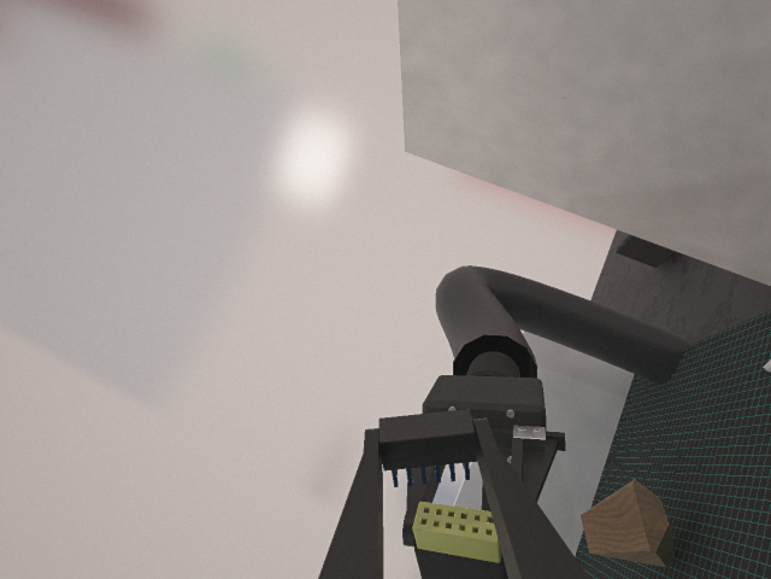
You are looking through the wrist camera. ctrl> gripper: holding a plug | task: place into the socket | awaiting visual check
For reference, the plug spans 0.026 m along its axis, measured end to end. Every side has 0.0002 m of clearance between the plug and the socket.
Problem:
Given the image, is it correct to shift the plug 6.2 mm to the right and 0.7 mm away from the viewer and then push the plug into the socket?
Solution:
No. Swing the plug's back end 3.7 degrees to the left, pivoting on its leading end. Twist it 18.3 degrees clockwise, as seen from its back end. Then make that move, and guide it straight in.
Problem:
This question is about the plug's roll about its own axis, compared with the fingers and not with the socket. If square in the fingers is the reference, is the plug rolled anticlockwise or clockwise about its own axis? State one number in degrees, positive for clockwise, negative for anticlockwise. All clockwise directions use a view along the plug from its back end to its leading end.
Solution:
0.4
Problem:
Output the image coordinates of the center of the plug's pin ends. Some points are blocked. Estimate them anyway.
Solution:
(431, 475)
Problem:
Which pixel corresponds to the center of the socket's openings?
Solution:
(456, 520)
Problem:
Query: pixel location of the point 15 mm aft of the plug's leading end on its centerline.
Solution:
(427, 446)
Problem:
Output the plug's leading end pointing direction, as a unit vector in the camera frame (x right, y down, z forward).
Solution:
[0.12, 0.85, 0.51]
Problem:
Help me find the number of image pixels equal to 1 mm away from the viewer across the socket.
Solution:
2.3
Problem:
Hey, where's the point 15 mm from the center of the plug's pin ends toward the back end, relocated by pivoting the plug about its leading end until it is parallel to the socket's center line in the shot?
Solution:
(424, 446)
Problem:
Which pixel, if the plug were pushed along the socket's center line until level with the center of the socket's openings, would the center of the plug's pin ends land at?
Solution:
(441, 525)
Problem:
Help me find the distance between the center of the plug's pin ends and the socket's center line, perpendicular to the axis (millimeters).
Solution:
6.2 mm
